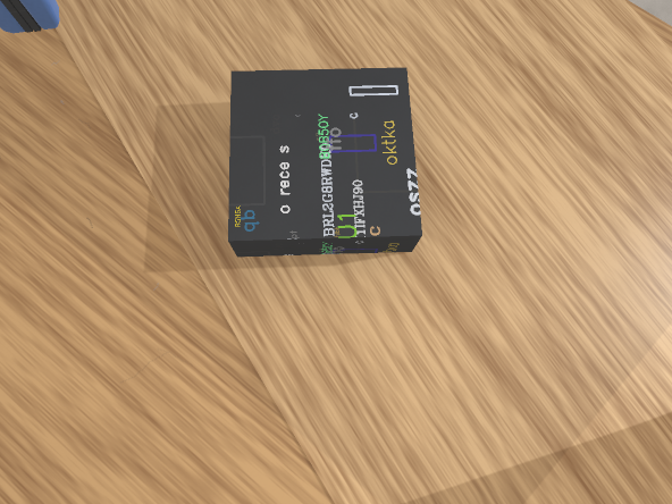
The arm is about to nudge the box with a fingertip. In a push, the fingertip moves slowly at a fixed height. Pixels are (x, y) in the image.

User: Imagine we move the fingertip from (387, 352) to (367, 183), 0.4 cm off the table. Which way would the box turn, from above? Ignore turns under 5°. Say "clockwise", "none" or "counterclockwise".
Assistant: counterclockwise
